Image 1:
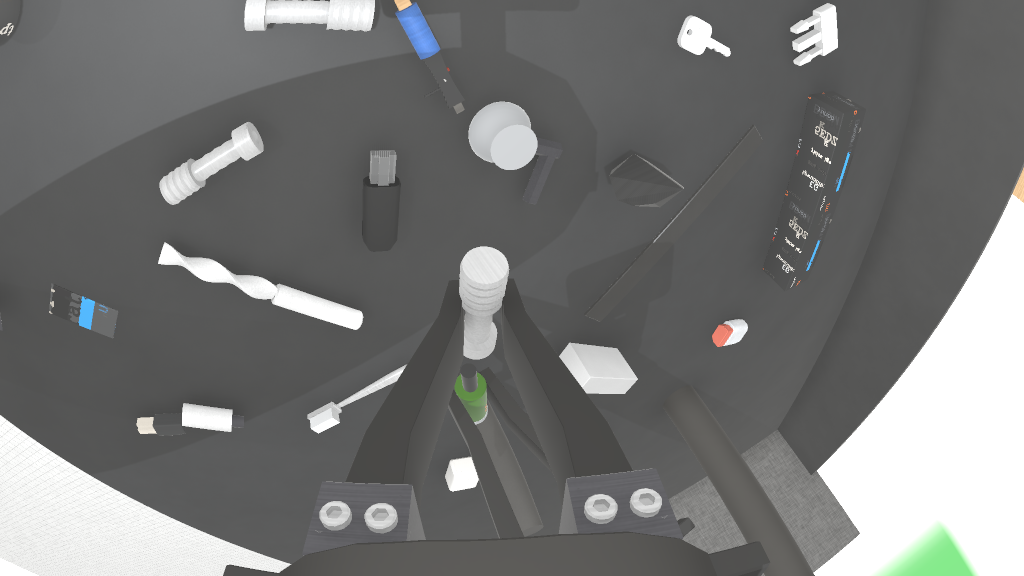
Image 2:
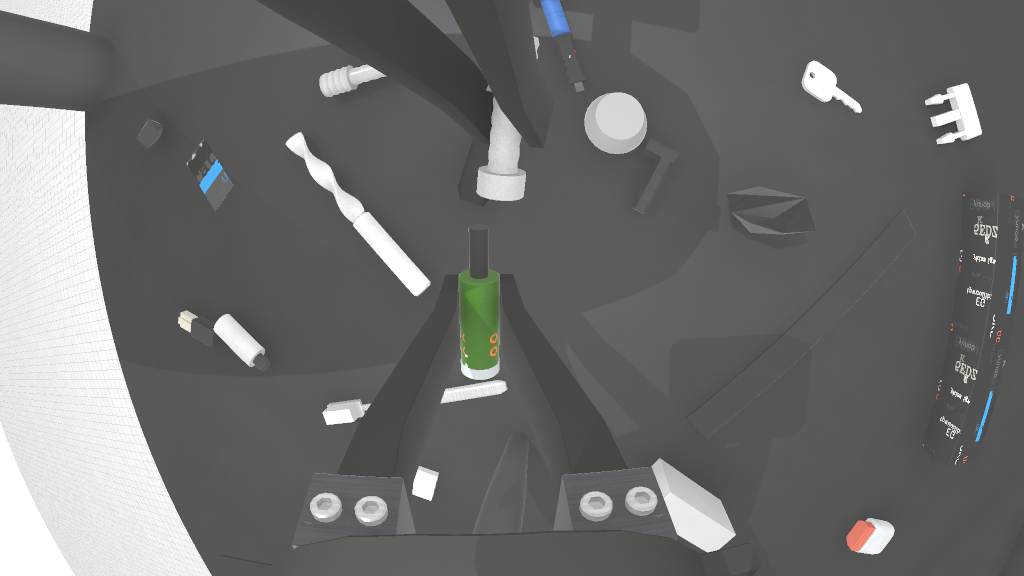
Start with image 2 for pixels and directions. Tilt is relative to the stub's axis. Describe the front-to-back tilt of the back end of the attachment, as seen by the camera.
Leaning toward the camera
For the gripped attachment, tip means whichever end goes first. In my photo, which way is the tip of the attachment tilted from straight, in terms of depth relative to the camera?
Away from the camera
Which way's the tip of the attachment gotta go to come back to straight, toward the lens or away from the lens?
Toward
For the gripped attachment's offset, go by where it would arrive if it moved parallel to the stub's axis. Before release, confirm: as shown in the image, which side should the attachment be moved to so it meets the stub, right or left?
Left
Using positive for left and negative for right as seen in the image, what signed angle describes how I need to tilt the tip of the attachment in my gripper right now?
-4°
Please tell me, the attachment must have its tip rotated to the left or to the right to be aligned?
To the right.
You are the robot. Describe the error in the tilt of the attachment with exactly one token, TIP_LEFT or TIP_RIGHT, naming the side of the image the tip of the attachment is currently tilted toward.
TIP_LEFT
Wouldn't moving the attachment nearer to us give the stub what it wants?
Yes
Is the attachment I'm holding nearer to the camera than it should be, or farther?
It's farther than it should be.
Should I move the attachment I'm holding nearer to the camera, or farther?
I should move it nearer.
